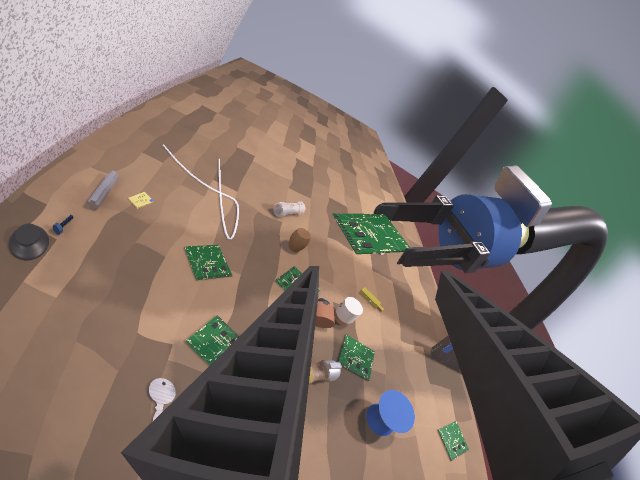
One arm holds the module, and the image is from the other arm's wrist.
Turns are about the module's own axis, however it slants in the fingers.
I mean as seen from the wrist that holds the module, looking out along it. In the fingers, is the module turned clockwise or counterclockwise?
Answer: clockwise
